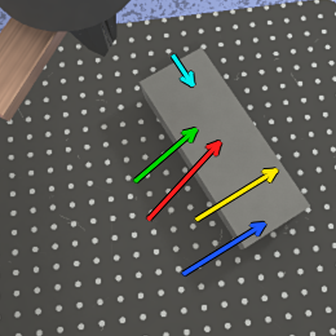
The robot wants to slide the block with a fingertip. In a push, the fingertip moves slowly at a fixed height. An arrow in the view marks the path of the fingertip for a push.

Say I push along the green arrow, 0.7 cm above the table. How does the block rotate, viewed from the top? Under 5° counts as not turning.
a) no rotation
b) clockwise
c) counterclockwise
b
